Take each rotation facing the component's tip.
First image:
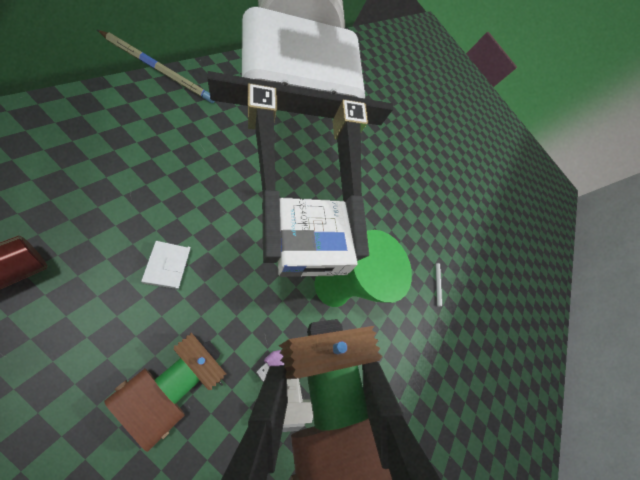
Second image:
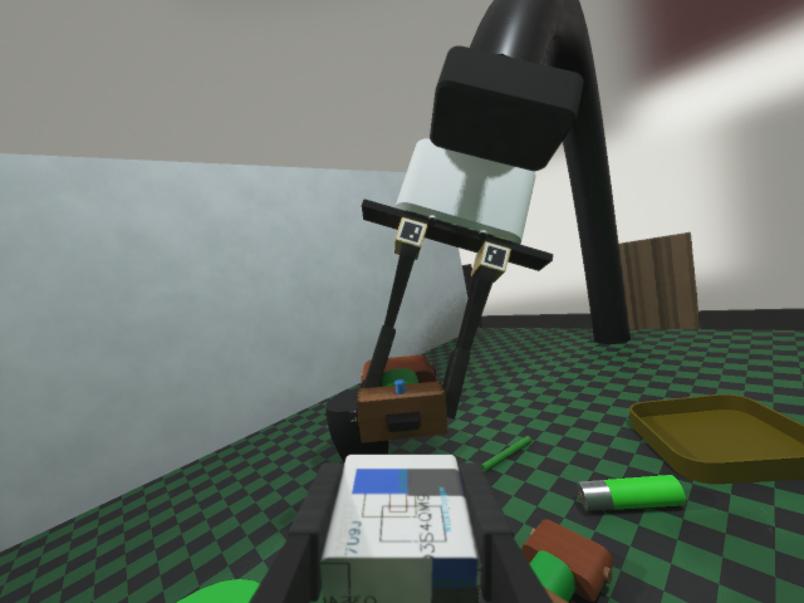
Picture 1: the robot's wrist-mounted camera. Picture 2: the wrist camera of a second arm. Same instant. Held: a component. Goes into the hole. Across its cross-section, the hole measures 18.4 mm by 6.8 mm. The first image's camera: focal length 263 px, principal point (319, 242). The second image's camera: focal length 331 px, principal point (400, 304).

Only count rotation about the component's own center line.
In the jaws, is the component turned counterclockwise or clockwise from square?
Counterclockwise
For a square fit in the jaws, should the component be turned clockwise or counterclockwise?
Clockwise
